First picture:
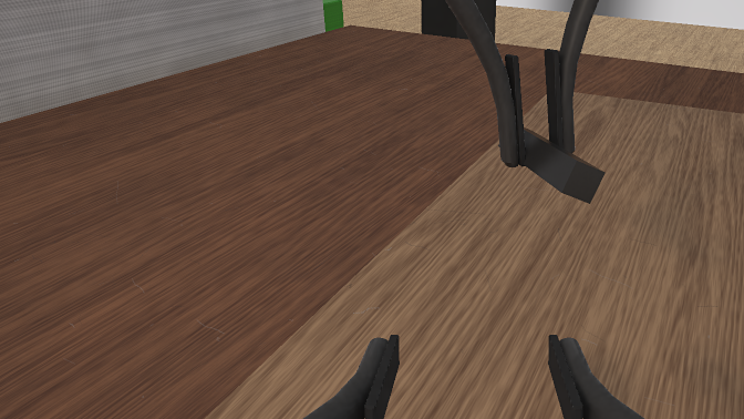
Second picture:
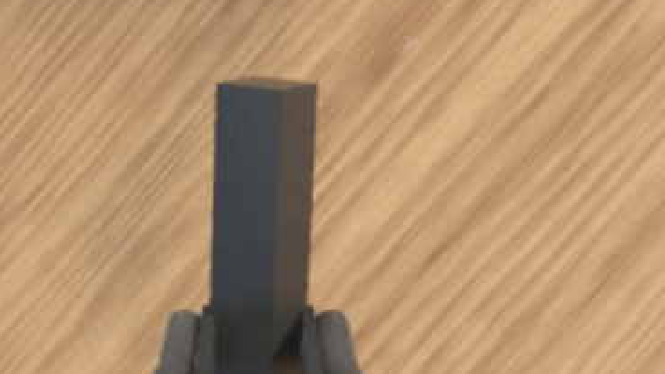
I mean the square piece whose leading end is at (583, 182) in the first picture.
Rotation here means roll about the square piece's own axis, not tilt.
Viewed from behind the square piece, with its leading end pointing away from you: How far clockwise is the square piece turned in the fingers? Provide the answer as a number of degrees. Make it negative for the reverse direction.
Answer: -30
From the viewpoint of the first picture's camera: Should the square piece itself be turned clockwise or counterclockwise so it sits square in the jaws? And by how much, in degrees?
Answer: Counterclockwise, 30 degrees
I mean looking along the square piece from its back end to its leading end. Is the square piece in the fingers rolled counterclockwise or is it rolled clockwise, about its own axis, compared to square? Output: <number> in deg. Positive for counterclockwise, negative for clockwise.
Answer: +30
